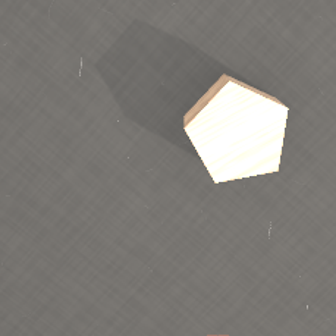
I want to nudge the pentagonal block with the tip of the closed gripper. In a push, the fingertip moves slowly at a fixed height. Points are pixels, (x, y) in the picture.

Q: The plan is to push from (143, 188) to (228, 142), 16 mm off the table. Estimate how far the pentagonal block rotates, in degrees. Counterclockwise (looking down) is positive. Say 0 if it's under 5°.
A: 9
